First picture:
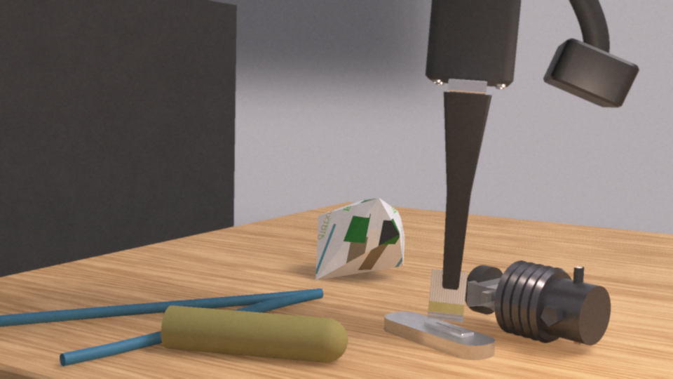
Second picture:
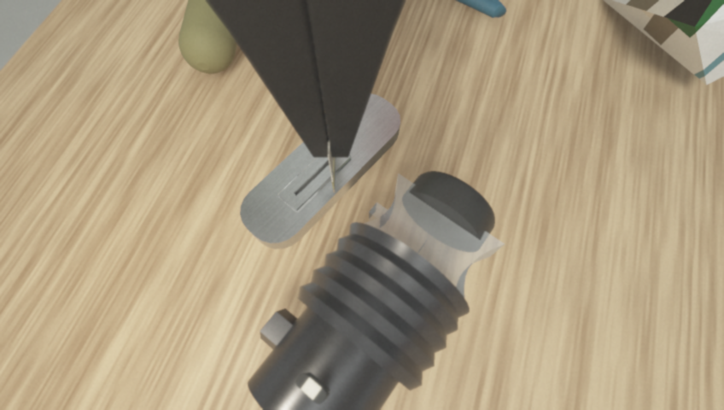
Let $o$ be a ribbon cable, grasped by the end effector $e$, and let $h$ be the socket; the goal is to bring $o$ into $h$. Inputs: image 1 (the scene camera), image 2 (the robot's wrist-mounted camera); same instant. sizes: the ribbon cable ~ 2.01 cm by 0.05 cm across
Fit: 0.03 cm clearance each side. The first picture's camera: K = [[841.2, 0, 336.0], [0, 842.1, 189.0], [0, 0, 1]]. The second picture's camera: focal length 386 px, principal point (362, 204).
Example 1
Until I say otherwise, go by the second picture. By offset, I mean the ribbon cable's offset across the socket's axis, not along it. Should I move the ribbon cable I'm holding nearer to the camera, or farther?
I should move it nearer.
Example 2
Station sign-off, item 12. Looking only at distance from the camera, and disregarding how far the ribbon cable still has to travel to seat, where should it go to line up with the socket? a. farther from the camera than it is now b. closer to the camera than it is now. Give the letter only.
b
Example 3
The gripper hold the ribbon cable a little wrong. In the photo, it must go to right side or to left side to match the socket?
Left side
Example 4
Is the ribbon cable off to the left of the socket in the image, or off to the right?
It's off to the right.
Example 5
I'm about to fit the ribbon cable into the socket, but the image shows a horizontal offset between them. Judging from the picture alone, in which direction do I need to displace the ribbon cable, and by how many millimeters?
Left, 7.7 mm.
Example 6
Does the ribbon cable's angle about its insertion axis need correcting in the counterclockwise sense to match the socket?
No.
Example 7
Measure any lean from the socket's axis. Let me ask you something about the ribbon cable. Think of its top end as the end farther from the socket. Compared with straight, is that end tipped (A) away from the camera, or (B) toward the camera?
B
